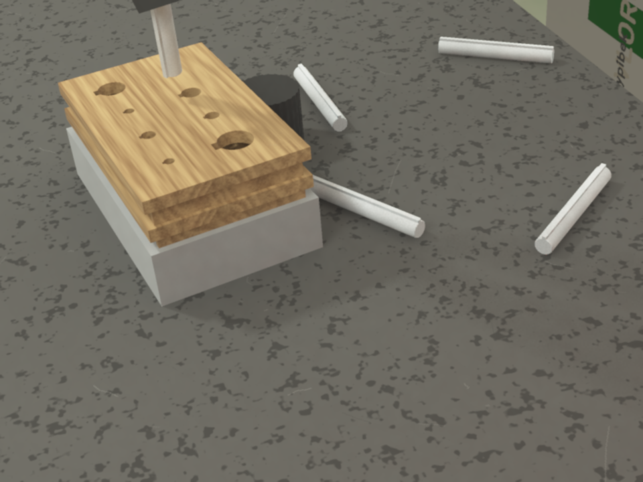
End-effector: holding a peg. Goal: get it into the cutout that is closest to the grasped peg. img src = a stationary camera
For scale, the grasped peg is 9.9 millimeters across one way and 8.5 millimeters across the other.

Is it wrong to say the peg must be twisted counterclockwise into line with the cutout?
Yes
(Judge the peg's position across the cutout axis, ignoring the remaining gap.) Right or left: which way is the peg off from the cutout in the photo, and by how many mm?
Left, 6.6 mm
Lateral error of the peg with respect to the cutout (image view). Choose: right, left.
Left
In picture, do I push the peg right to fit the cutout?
Yes
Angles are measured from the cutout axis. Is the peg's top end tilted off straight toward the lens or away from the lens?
Toward the lens, 13 degrees.
